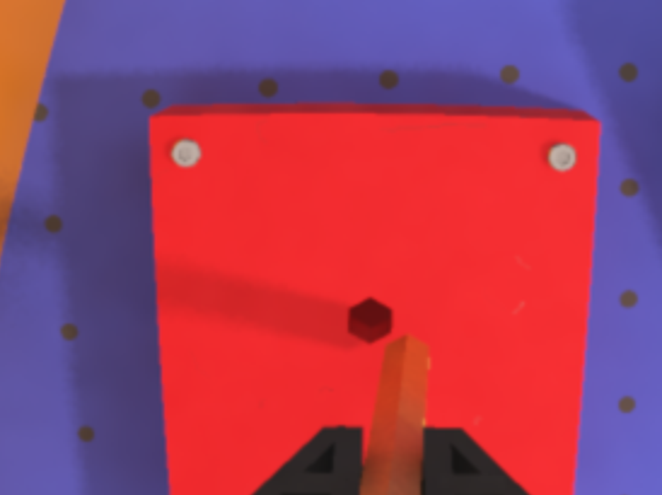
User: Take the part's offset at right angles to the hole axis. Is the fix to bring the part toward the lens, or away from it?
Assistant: Toward the lens, 3 mm.

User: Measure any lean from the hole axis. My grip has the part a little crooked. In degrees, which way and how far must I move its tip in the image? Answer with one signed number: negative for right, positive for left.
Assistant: 2°

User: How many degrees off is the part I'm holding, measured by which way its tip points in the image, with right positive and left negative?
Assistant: 2°

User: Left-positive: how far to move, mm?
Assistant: 6 mm
